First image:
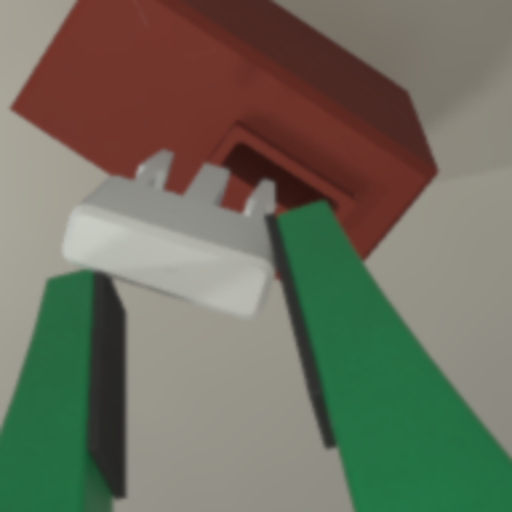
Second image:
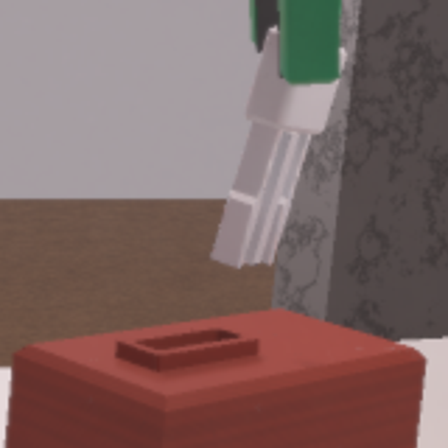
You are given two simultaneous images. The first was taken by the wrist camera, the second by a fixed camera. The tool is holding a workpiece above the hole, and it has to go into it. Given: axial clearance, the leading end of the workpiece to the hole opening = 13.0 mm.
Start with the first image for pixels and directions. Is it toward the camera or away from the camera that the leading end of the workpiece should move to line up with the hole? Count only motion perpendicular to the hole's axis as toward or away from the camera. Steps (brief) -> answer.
The first image: tip at (213, 181), hole at (281, 186)
The second image: tip at (242, 261), hole at (189, 339)
Let g be the gap along the axis, d the offset away from the first image's camera, and s the offset to the right in the first image
s ≈ -11.8 mm
In the first image it looks -0.7 mm out along the axis: 0.43 g + 0.9 d + 0.08 s = -0.7
In the second image it looks 15.1 mm out along the axis: 0.97 g + 0.05 d - 0.23 s = 15.1
Solving: g = 13.1 mm, d = -6.0 mm
Answer: Away

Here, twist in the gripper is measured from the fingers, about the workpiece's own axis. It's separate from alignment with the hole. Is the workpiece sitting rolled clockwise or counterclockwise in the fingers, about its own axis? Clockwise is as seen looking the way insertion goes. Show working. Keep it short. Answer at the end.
Across its tip, its midline runs from (157, 163) to (270, 197)
Square in the fingers, that would run from (157, 195) to (270, 165)
So it's rolled about 32° clockwise
Answer: Clockwise

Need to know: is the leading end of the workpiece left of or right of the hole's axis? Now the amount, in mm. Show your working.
Tip at (213, 181), hole at (281, 186)
Gap along the axis ≈ 13.0 mm
Pushed straight in, it lands at (219, 150)
Its miss has a component of 65.1 px left
Scale that way ≈ 5.5 px/mm
Offset = 65.1 / 5.5 = 11.8 mm
Answer: 11.8 mm left

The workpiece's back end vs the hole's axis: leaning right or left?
Left

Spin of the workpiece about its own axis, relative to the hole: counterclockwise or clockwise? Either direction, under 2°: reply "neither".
Counterclockwise

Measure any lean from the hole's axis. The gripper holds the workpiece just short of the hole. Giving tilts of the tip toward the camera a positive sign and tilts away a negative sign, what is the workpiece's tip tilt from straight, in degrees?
-10°

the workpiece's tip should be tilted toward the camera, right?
yes
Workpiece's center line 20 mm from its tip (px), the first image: (194, 214)
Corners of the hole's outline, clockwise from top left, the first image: (238, 139), (342, 205), (321, 231), (218, 166)
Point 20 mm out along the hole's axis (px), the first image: (279, 238)
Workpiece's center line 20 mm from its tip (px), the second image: (274, 156)
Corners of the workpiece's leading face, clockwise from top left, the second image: (210, 258), (246, 254), (272, 264), (237, 268)
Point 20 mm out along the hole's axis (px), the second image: (201, 227)
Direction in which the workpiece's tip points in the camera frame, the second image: [-0.29, 0.96, 0.06]
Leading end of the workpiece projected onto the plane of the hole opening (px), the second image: (234, 330)

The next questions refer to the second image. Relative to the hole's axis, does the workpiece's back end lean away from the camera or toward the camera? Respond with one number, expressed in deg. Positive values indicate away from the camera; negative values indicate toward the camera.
2
